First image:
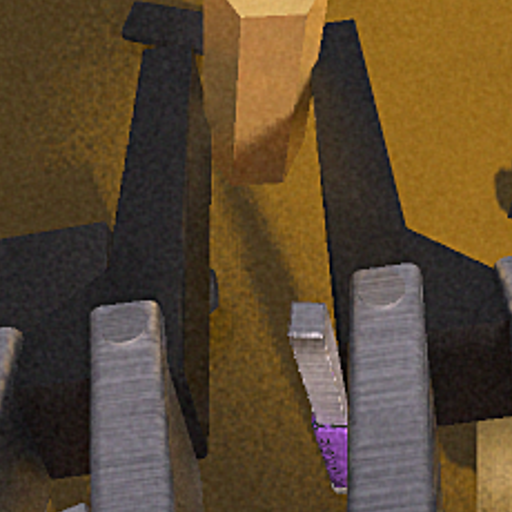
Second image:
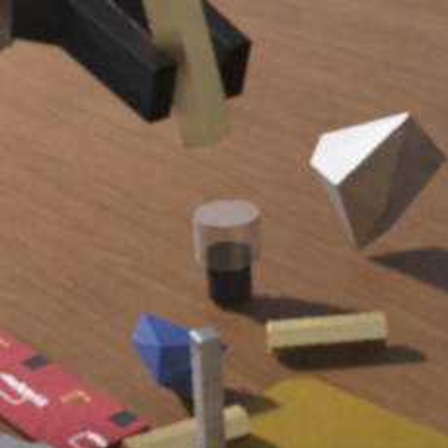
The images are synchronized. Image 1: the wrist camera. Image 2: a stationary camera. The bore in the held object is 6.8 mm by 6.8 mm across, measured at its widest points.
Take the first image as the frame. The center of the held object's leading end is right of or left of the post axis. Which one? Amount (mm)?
0.3 mm left
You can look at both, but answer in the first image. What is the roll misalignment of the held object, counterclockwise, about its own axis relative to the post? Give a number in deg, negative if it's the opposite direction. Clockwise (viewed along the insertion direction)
+11
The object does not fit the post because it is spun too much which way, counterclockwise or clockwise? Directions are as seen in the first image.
counterclockwise
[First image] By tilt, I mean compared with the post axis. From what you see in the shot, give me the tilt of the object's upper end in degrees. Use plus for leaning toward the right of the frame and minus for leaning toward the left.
9°
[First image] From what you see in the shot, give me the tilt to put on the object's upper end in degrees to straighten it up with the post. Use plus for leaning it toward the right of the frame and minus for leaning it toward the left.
-9°
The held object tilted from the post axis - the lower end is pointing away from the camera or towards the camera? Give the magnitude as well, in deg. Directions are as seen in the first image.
8° away
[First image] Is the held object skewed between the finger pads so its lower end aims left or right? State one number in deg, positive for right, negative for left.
-10
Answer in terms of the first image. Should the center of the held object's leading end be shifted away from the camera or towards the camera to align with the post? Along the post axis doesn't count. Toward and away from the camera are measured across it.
Towards
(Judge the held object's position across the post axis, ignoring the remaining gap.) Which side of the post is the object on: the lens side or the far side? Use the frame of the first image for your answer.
the far side
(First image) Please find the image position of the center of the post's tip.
[306, 318]
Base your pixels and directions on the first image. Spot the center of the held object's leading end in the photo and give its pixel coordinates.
[253, 144]
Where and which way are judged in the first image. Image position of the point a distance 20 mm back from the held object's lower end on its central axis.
[259, 80]
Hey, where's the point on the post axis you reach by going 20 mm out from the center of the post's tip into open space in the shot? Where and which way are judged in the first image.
[293, 271]
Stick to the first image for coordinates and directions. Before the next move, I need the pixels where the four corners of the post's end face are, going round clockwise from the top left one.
[292, 303], [323, 304], [320, 333], [290, 332]
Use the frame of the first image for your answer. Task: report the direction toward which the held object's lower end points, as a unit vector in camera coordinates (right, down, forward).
[-0.08, 0.51, 0.86]
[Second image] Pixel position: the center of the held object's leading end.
[207, 136]
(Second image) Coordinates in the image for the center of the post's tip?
[205, 332]
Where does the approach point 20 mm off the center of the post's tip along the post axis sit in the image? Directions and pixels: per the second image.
[201, 264]
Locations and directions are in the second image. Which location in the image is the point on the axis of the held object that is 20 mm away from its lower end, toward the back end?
[186, 56]
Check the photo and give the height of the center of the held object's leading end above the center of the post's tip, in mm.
54.8
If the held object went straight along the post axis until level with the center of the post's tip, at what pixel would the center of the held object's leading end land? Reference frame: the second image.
[217, 336]
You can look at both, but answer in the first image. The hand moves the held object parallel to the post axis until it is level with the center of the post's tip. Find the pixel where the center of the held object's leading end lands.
[298, 297]
